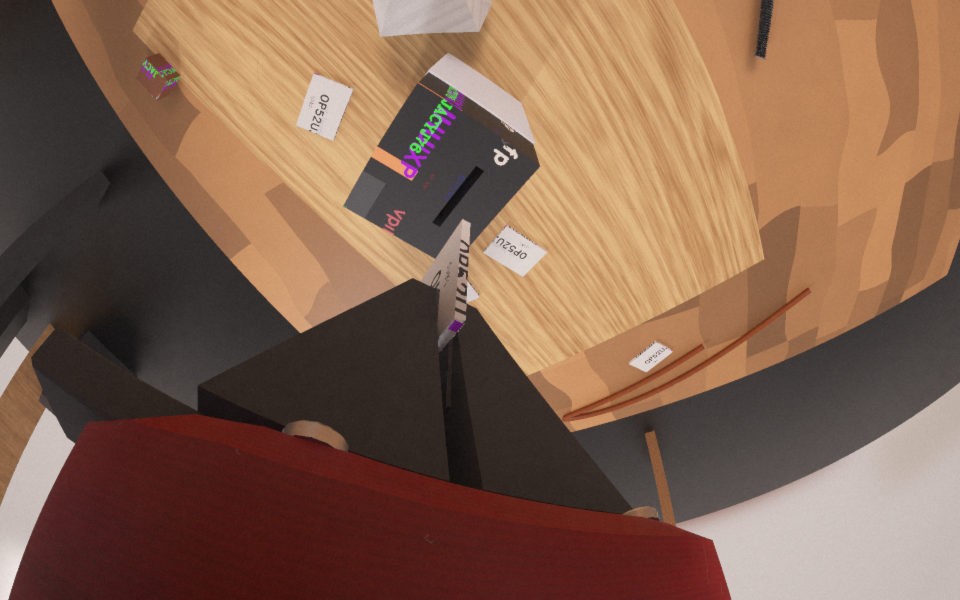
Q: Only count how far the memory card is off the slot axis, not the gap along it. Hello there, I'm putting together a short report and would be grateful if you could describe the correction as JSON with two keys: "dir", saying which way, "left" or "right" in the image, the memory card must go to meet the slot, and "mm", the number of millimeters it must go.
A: {"dir": "right", "mm": 1.5}
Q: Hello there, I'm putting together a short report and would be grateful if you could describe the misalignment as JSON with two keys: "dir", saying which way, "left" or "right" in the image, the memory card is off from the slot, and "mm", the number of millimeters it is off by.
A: {"dir": "left", "mm": 1.5}
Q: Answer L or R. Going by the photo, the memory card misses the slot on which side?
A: L
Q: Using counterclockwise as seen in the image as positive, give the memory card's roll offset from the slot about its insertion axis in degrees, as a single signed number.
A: 4
